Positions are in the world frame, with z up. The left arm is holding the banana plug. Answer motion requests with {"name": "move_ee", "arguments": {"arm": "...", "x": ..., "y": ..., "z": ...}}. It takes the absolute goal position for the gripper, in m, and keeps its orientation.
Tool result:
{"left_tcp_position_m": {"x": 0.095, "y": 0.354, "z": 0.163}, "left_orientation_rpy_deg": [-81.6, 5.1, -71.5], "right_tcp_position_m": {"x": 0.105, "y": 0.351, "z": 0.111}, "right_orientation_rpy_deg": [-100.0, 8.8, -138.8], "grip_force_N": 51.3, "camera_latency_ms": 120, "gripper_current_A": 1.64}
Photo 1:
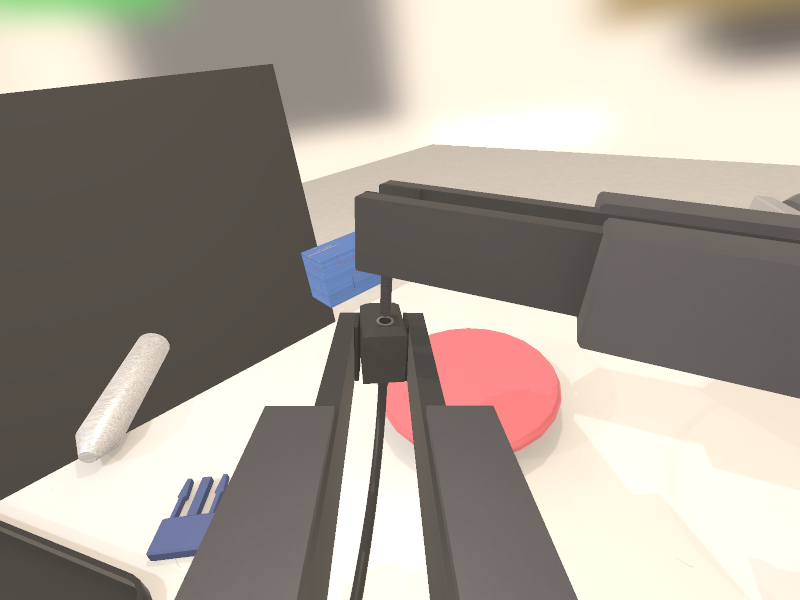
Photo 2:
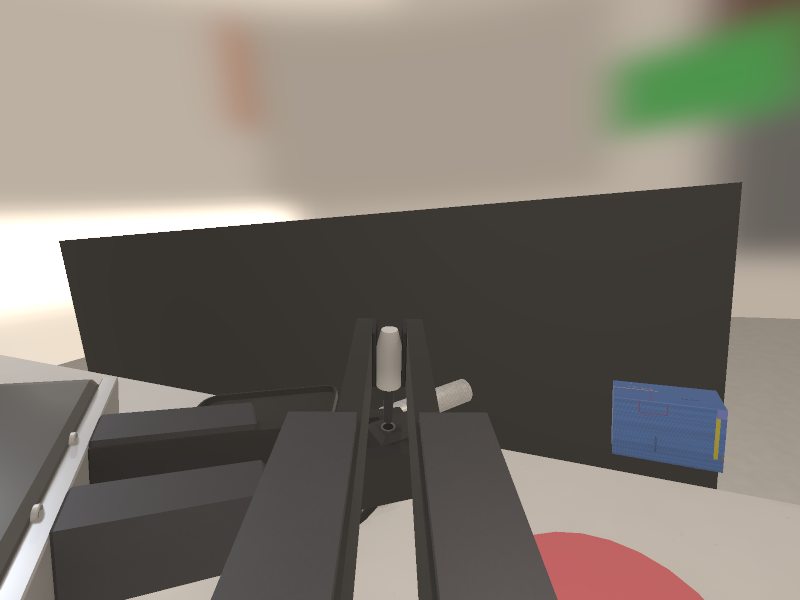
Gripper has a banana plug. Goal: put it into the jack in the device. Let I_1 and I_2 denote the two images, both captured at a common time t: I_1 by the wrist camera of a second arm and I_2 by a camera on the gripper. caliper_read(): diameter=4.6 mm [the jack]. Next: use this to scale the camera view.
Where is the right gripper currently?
{"x": 0.105, "y": 0.351, "z": 0.111}

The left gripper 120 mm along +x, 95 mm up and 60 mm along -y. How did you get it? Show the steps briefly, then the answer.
Now at {"x": 0.095, "y": 0.354, "z": 0.163}
Move by {"x": 0.120, "y": -0.060, "z": 0.095}
x: 0.095 + 0.120 = 0.215
y: 0.354 - 0.060 = 0.294
z: 0.163 + 0.095 = 0.258
Answer: {"name": "move_ee", "arguments": {"arm": "left", "x": 0.215, "y": 0.294, "z": 0.258}}
